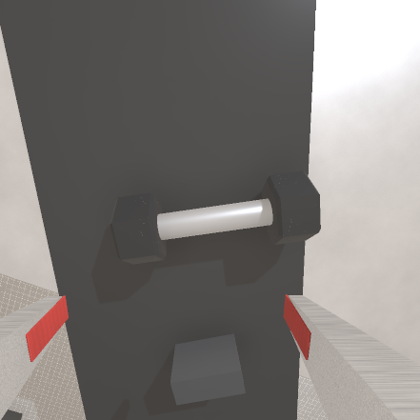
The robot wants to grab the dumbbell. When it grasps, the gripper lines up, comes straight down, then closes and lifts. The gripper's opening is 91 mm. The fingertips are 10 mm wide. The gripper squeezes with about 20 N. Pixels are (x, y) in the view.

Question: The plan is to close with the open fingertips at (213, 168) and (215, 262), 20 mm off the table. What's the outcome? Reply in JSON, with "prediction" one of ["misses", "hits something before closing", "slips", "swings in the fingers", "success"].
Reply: {"prediction": "success"}
